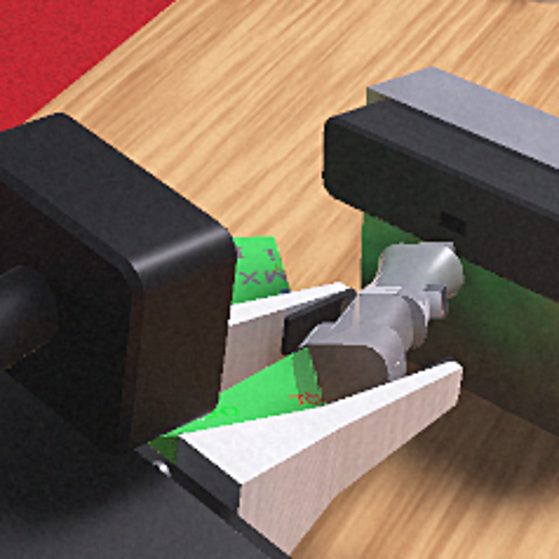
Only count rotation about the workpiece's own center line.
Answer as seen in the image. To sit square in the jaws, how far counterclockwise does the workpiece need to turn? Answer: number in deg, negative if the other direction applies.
-19
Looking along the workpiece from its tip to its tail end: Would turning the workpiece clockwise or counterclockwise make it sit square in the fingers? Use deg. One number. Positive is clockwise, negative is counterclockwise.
-19
